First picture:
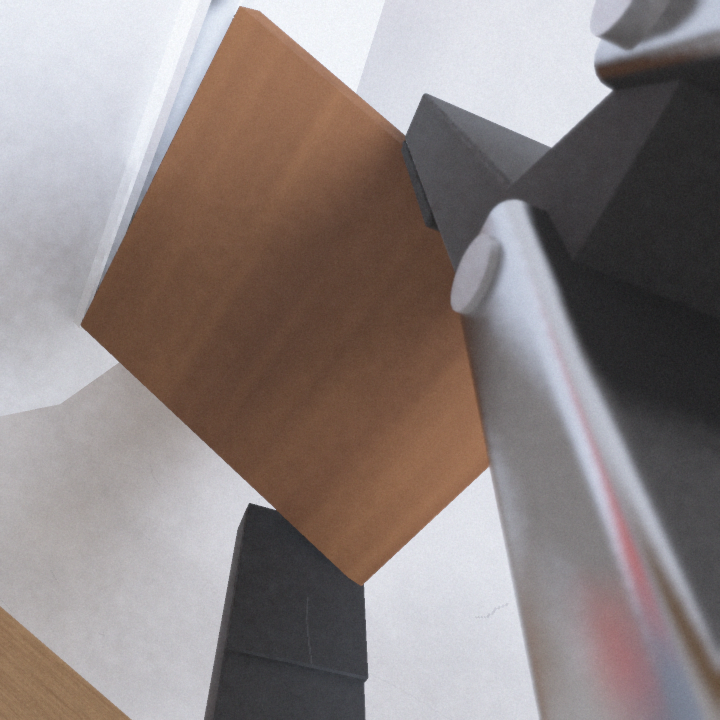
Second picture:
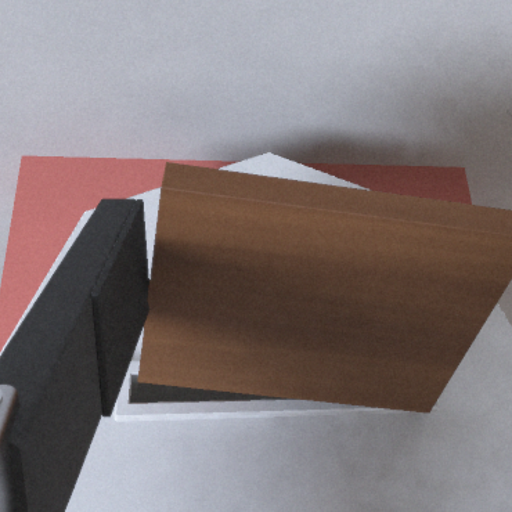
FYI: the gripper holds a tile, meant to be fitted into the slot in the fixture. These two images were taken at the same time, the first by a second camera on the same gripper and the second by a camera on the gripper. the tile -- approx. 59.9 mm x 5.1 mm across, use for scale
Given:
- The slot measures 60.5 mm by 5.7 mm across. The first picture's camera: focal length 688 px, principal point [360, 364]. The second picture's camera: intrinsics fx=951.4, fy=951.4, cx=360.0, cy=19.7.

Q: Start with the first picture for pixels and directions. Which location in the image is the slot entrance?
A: [160, 176]
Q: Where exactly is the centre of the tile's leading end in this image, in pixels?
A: [158, 185]
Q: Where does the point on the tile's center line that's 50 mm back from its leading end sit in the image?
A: [396, 400]
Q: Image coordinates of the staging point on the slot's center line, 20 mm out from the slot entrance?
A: [250, 260]
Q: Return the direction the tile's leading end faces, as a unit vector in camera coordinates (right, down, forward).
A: [-0.74, -0.67, 0.09]
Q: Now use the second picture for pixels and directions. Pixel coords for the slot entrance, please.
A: [281, 384]
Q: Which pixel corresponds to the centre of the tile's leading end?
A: [287, 386]
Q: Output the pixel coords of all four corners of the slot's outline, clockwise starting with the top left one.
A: [131, 373], [421, 367], [425, 394], [130, 402]
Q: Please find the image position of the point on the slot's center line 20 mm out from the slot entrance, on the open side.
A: [296, 343]
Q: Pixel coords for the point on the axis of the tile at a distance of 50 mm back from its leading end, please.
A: [334, 255]
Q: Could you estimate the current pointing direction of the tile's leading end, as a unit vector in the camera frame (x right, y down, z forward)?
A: [-0.21, 0.70, 0.68]
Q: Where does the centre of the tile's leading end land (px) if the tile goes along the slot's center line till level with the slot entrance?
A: [286, 387]
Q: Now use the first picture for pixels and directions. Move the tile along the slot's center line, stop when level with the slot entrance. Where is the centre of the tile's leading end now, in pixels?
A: [155, 182]
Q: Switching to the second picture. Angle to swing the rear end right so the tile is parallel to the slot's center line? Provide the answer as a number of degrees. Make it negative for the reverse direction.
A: 0
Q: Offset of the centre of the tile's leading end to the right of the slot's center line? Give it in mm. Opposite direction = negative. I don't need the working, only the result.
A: 1
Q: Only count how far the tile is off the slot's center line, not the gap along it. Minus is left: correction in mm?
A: -1 mm
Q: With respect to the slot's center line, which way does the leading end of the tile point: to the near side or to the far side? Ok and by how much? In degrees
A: Near side, 3 deg
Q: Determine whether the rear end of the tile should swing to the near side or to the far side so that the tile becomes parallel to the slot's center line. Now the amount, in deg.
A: Near side, 3 deg
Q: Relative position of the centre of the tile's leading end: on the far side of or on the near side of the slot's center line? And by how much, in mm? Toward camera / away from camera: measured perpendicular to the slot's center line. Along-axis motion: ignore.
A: 0 mm
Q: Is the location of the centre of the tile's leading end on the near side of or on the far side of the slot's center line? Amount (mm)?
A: 0 mm
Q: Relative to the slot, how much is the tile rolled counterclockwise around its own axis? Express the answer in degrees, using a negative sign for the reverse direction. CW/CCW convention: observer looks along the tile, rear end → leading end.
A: -7
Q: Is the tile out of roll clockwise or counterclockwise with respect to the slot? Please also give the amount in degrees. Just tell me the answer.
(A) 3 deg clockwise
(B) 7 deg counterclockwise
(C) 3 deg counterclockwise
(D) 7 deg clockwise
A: D
